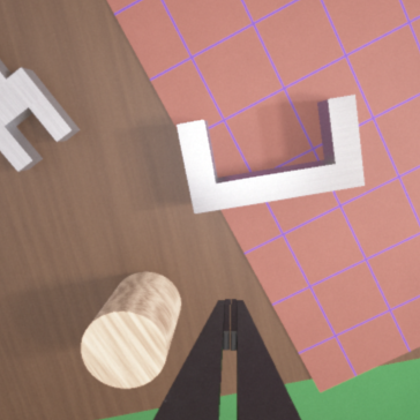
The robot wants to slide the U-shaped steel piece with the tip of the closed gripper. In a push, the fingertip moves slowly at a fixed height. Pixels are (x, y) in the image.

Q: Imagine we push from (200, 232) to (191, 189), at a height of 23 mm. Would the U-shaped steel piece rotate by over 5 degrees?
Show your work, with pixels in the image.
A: In the image, it goes mostly up.
The center of mass is at (272, 165).
The push's line passes left of the center of mass.
Pushing up, left of the center of mass, turns it clockwise.
Answer: Yes.
